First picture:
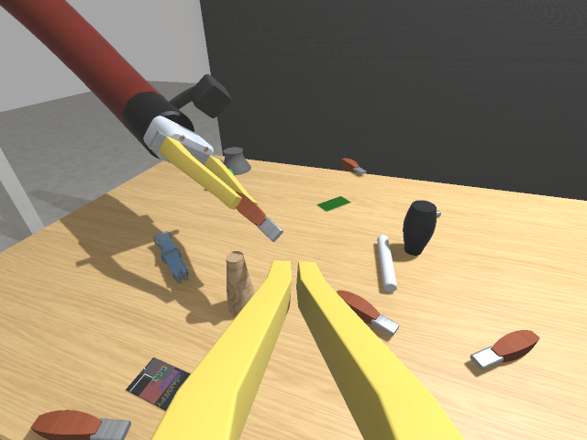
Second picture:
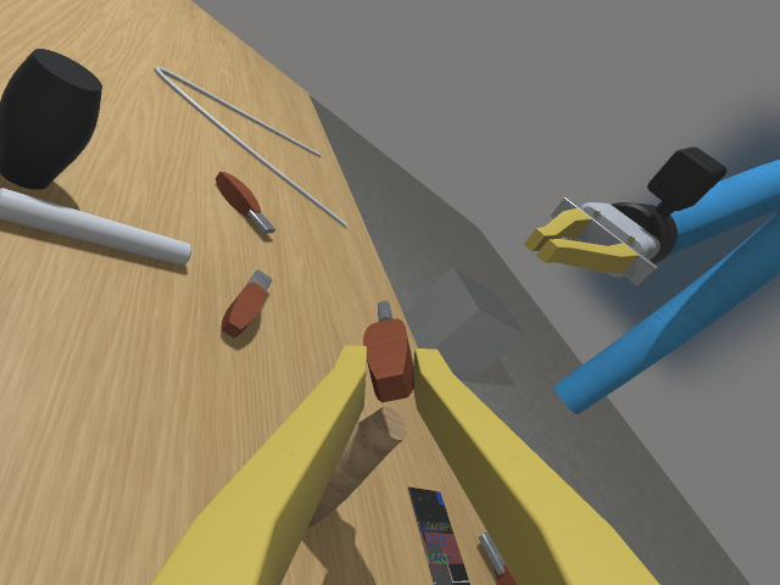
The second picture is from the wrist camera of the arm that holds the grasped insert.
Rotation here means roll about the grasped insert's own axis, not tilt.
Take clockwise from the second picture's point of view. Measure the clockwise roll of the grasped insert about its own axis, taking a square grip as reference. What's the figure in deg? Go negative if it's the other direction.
-15
